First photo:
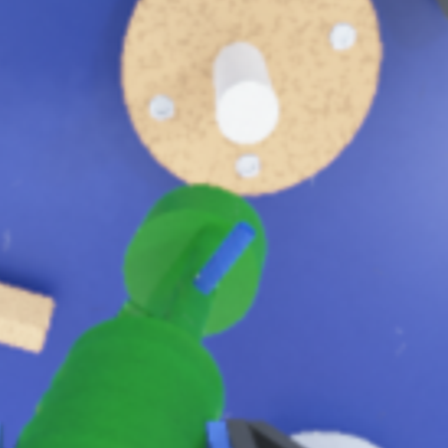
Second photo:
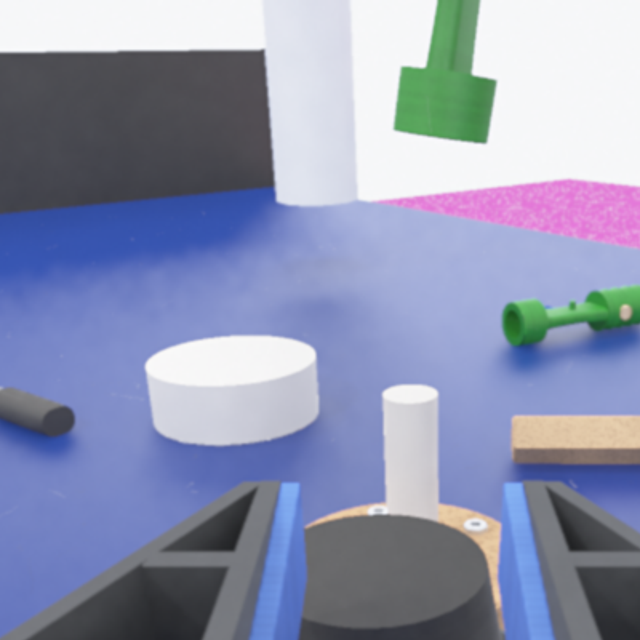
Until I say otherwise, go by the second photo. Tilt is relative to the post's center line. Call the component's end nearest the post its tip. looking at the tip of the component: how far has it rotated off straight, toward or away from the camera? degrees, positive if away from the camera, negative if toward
-2°
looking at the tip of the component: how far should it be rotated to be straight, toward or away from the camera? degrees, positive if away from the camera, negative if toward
+2°
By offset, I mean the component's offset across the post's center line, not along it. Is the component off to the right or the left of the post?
It's off to the right.
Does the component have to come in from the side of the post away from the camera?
Yes
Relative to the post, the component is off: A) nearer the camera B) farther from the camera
B
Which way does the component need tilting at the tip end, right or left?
Right
